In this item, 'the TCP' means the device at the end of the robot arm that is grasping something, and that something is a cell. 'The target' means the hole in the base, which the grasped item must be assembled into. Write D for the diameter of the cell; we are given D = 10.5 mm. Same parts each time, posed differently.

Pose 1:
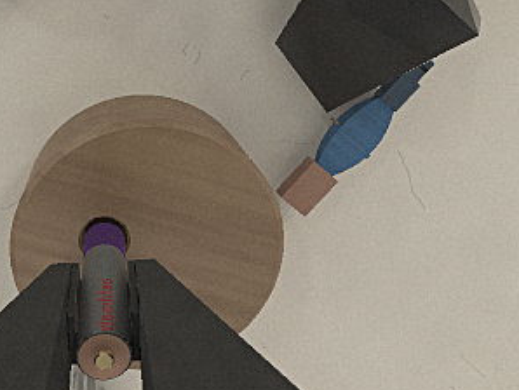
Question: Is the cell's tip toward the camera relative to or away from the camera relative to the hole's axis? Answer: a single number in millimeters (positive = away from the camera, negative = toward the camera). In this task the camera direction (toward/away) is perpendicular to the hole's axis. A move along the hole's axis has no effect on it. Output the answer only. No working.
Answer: 0
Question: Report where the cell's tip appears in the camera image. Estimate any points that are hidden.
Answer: (104, 240)
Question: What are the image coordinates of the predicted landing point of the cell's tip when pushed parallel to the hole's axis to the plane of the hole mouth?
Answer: (104, 240)

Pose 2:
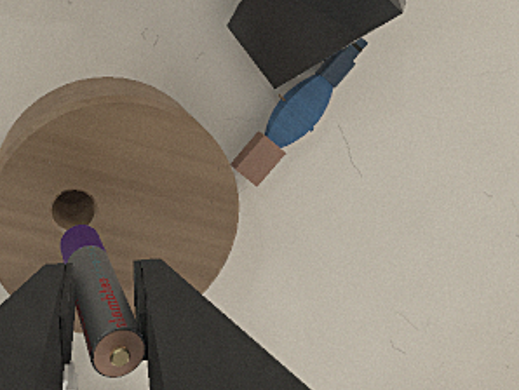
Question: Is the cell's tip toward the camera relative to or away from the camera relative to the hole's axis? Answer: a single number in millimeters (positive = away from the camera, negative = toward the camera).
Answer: +4
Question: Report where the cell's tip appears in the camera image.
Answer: (79, 242)
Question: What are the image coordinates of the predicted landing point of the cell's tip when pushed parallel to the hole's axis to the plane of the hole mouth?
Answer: (78, 225)

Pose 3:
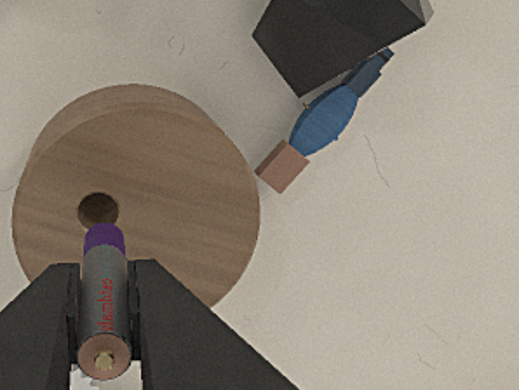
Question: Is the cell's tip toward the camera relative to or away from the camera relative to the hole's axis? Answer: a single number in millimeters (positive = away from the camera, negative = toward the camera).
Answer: +1
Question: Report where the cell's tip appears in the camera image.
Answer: (104, 240)
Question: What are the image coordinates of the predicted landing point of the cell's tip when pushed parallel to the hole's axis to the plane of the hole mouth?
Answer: (103, 216)

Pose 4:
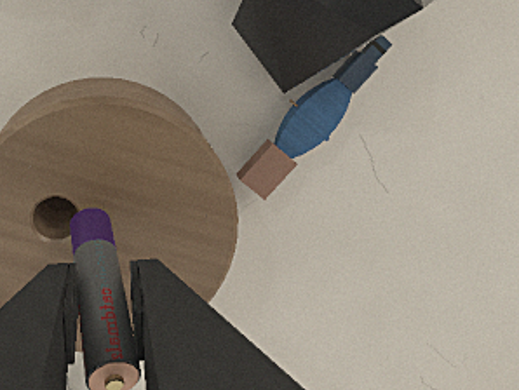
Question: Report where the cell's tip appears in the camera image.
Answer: (90, 222)
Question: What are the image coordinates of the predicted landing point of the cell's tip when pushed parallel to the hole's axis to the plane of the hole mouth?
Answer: (90, 220)

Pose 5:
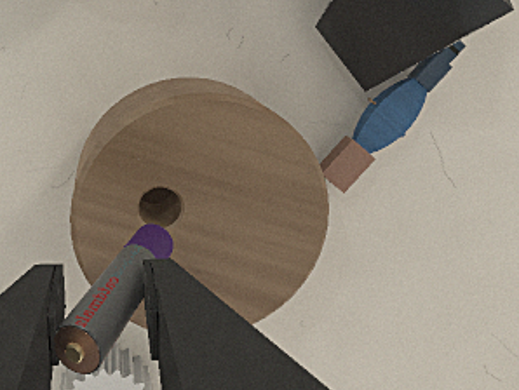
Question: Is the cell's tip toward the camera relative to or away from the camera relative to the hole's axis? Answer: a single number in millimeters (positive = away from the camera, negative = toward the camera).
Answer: +4
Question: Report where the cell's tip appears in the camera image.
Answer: (154, 241)
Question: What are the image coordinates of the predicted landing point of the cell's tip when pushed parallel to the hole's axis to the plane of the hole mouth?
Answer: (151, 225)
